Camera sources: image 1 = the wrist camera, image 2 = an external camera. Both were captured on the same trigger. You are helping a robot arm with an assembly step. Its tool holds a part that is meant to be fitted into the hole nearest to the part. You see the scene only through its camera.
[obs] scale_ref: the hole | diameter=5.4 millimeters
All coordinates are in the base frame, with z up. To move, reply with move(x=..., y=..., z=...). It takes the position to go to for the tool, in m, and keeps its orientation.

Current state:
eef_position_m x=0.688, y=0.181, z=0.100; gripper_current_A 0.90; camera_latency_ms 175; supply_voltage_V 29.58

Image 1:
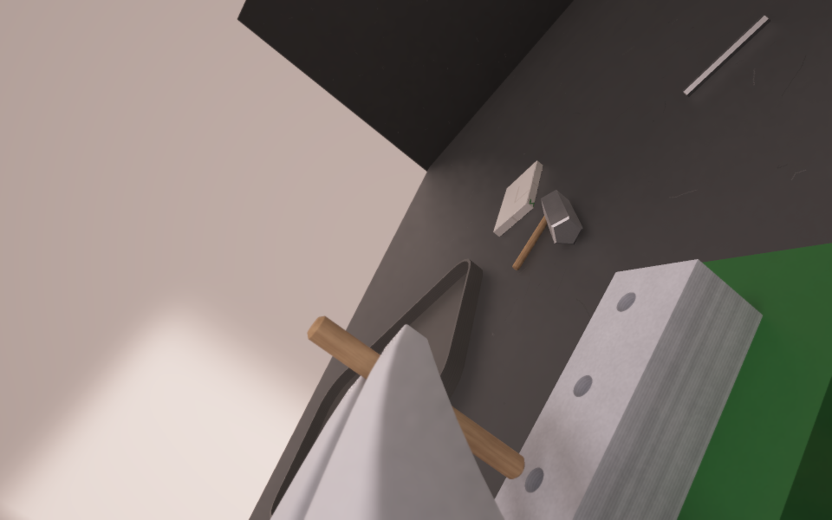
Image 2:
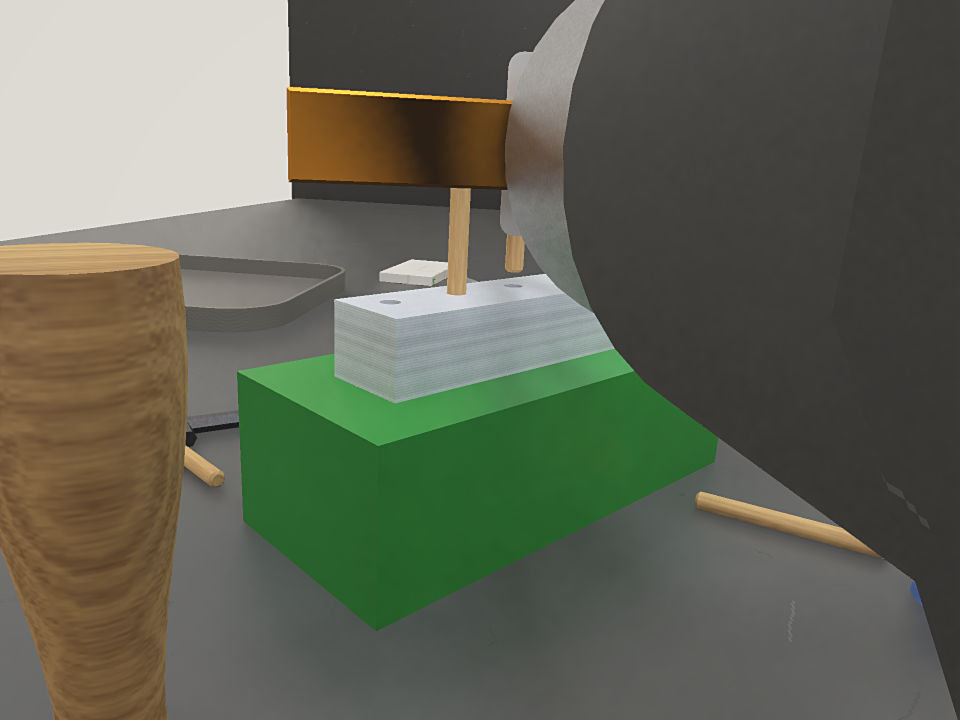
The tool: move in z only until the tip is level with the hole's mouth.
move(x=0.688, y=0.181, z=0.096)
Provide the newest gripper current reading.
0.90 A
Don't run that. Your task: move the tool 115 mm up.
move(x=0.688, y=0.181, z=0.215)
